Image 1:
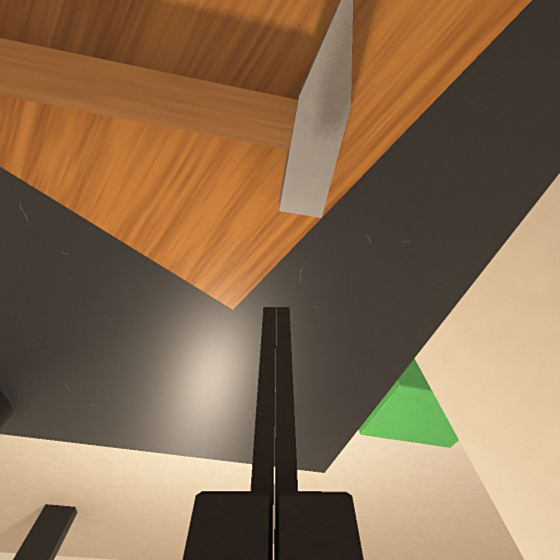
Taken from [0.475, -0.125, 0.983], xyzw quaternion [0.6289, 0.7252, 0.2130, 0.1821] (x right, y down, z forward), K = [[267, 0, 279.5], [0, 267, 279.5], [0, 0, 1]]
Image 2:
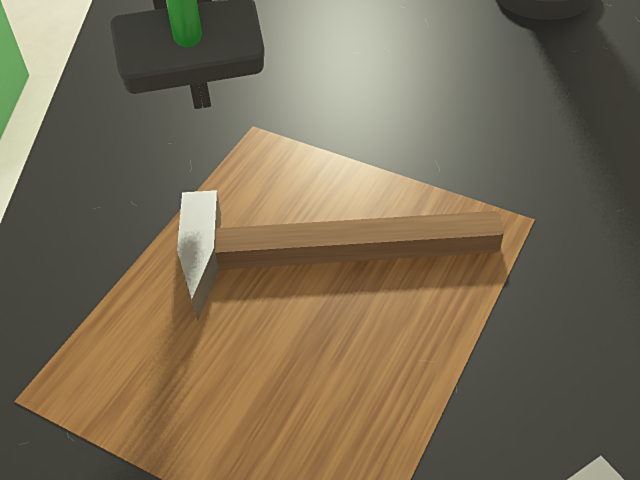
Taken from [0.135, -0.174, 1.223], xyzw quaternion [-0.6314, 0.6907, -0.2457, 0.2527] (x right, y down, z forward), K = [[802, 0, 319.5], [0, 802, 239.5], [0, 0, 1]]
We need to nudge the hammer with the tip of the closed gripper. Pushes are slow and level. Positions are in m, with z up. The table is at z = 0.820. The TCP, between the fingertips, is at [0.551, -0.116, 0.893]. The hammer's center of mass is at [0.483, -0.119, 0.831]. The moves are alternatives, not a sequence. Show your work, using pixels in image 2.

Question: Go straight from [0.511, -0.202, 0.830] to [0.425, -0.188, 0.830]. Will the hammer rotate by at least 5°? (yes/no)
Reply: Center of mass: [218, 243]
Path: [341, 203] to [332, 307]
Looking along the push, its line passes 0.078 m left of the center of mass.
Pushing on the left turns it clockwise.
Answer: yes

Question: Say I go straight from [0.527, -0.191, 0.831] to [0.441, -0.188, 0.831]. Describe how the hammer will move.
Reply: Center of mass: [218, 243]
Path: [323, 187] to [330, 285]
Looking along the push, its line passes 0.071 m left of the center of mass.
Pushing on the left turns it clockwise.
Answer: It slides, and turns clockwise by about 35° (seen from above).
